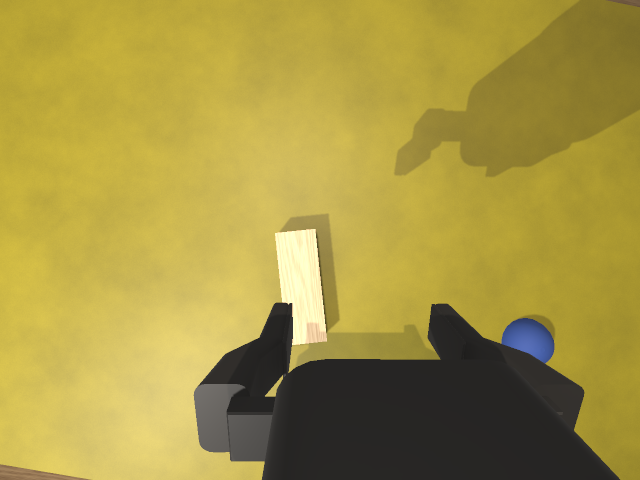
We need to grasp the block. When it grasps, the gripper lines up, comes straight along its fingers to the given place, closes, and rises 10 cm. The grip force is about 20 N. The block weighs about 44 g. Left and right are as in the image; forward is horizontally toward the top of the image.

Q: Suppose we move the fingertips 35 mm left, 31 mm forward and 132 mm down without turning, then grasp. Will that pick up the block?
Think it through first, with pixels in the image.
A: Open fingertips: (263, 244) and (332, 244)
Their height above the table: 14 mm
Way in: clear.
The fingers overlap it by 11 mm from their tips.
Width at the pads: 36 mm
Once gripped, the pads press on it about 5° from head-on.
Weight: about 44 g
Center of mass: (301, 285)
The pads can hold that.
Answer: Yes

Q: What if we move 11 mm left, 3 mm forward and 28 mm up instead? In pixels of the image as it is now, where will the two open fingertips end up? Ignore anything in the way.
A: (254, 334) and (427, 335)

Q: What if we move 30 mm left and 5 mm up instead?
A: (222, 323) and (365, 324)
